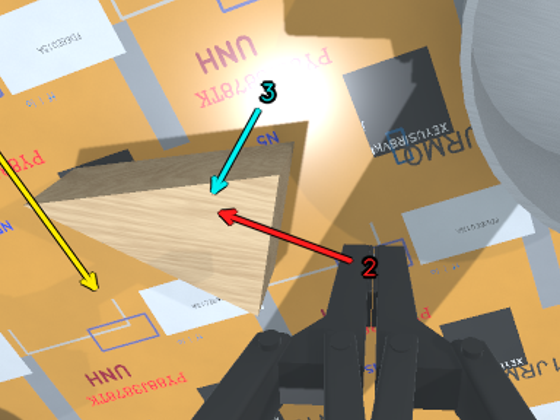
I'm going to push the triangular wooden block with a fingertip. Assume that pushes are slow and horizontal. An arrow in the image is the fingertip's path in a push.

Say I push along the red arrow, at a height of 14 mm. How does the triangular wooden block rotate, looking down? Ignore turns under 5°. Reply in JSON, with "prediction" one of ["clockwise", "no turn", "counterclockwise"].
{"prediction": "no turn"}

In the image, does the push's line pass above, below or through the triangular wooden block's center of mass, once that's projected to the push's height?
Through it

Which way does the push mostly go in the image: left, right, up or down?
left
